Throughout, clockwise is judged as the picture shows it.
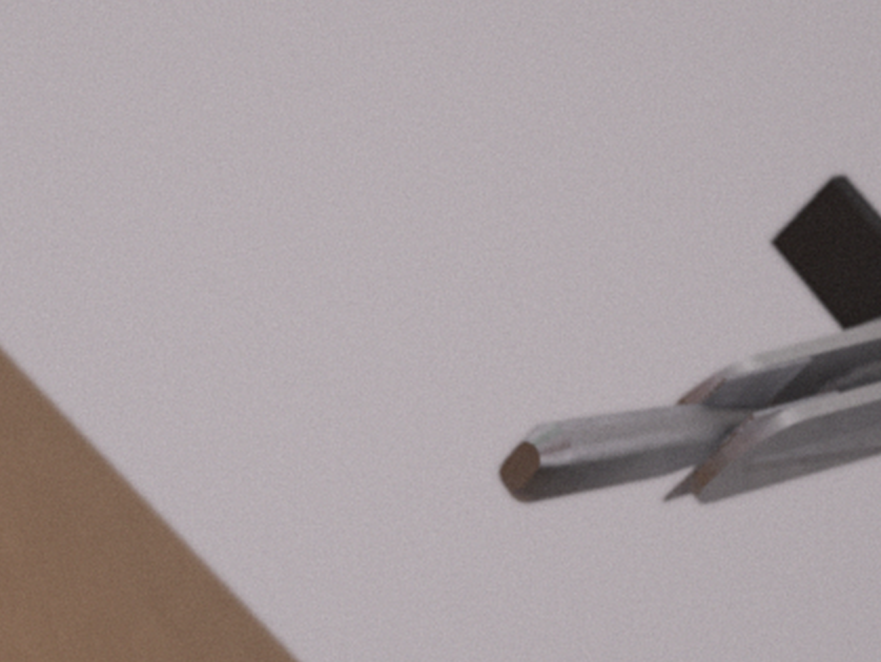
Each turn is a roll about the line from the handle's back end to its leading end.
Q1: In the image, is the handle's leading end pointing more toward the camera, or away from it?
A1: toward

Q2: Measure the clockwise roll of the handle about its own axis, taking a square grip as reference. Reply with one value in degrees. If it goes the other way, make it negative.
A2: -4.6
